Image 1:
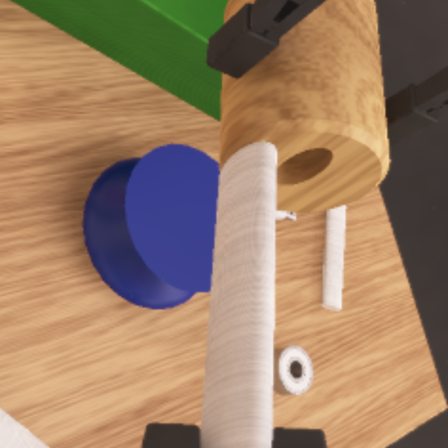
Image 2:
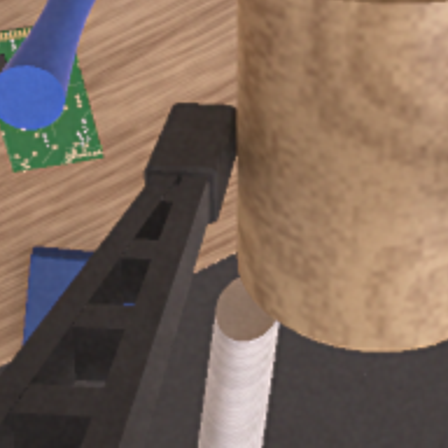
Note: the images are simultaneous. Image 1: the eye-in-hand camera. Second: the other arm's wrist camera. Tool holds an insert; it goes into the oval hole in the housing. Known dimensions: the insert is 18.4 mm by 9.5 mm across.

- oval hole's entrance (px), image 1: (302, 167)
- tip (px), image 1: (247, 166)
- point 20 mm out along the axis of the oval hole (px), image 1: (304, 243)
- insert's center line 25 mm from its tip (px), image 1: (243, 259)
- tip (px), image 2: (249, 305)
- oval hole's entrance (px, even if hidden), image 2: (356, 275)
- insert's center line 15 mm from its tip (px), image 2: (236, 399)
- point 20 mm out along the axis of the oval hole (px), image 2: (353, 392)
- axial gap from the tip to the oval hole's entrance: 5.7 mm
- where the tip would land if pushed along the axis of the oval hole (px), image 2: (249, 271)
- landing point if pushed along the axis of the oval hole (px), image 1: (247, 145)
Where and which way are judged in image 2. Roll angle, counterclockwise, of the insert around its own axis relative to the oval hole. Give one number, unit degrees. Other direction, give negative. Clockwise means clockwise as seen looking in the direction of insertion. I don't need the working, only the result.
+2
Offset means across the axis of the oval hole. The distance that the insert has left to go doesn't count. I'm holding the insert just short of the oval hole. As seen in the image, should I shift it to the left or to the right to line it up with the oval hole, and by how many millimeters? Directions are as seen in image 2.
To the right, 15.9 mm
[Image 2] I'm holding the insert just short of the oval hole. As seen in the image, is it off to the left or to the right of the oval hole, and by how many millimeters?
To the left, 15.9 mm
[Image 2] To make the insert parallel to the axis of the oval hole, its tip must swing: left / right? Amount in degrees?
7° left
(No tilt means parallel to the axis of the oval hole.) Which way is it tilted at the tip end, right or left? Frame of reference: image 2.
right
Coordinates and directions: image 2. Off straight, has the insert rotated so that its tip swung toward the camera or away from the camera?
Away from the camera
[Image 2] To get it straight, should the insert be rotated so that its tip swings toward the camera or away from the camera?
Toward the camera
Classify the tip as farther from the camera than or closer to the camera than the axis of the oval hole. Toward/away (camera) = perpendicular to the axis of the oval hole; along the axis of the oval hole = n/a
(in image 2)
farther
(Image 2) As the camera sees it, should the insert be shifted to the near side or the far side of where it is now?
the near side
